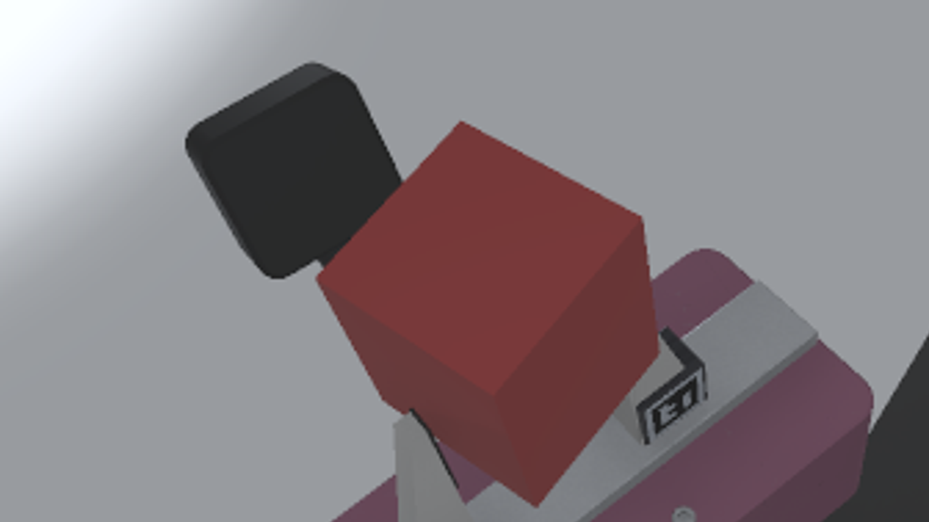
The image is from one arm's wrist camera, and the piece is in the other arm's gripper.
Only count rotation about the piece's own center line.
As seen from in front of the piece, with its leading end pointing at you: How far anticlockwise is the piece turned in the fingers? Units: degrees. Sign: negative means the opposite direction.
14
